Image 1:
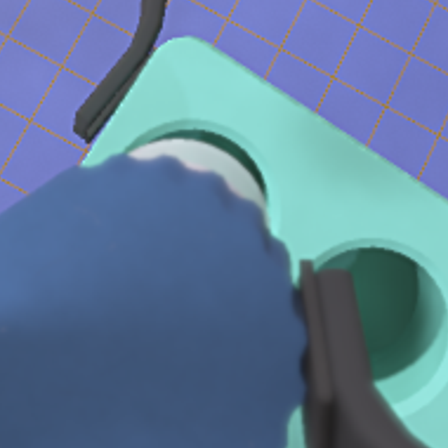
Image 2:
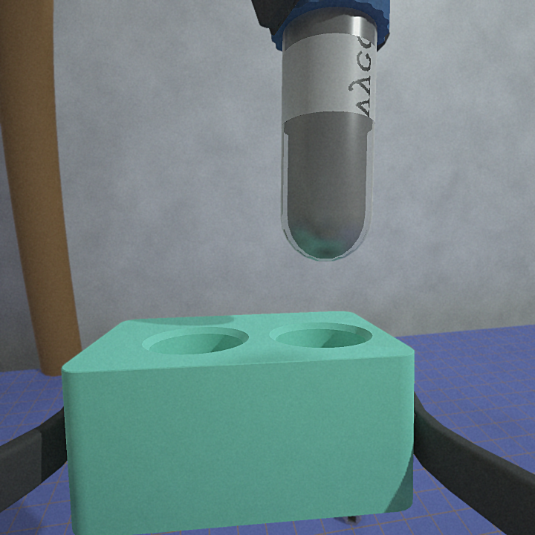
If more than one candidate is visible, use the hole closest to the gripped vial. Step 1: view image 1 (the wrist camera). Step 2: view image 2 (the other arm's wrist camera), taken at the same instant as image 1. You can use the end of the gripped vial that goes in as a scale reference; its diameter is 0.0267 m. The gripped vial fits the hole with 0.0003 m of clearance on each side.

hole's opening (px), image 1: (191, 209)
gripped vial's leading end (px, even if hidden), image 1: (184, 218)
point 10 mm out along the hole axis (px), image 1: (189, 218)
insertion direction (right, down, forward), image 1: [-0.01, 0.07, 1.00]
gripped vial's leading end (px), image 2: (324, 261)
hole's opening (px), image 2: (319, 333)
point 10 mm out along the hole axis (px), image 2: (319, 301)
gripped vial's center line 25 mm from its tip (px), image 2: (326, 175)
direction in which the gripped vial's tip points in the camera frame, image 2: [-0.01, 1.00, 0.05]
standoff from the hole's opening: 22.2 mm
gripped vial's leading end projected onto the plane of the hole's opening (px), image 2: (325, 334)
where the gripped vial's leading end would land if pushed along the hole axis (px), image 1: (188, 198)
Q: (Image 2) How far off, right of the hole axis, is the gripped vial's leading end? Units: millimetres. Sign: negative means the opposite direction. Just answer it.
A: 1.7
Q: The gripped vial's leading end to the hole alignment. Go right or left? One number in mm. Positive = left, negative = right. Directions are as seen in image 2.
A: 1.7
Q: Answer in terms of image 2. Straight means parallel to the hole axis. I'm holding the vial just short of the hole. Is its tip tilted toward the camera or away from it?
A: Toward the camera.
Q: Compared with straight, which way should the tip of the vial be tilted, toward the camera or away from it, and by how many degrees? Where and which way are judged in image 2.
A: Away from the camera, 2°
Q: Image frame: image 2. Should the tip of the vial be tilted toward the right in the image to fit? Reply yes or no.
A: yes
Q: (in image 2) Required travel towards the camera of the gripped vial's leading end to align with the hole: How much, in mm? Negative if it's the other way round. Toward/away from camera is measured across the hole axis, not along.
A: -0.9
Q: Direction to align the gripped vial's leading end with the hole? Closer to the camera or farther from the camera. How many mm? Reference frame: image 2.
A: 0.9 mm farther
